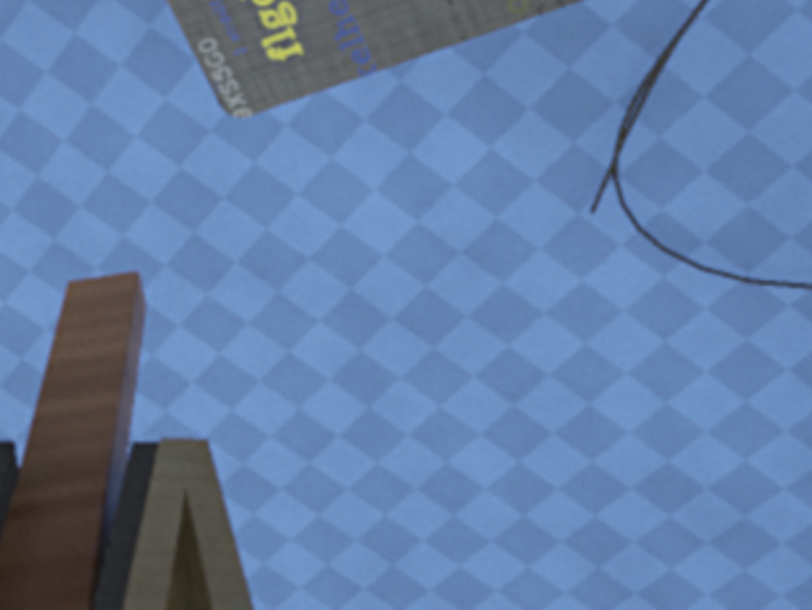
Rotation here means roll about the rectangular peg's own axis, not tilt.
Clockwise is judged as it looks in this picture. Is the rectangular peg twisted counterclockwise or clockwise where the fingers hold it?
counterclockwise

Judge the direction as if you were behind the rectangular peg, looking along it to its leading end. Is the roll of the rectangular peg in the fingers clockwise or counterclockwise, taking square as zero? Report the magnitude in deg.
counterclockwise, 7°

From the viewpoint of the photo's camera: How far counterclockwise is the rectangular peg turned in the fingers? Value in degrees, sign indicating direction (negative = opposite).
7
